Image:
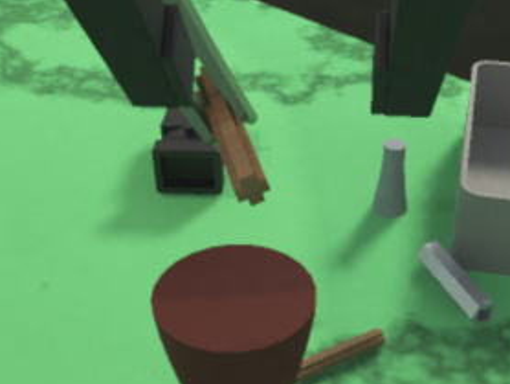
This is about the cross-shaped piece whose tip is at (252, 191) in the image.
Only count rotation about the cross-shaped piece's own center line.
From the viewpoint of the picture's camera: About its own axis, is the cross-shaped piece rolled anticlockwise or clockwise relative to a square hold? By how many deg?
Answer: 16° clockwise
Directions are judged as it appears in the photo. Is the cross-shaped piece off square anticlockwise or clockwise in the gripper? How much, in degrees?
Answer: 16° clockwise
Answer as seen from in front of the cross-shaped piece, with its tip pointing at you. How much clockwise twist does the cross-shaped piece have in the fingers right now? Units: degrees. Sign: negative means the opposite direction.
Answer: 16
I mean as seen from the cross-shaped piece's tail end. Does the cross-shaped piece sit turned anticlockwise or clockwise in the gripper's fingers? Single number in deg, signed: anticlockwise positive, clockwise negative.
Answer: 16
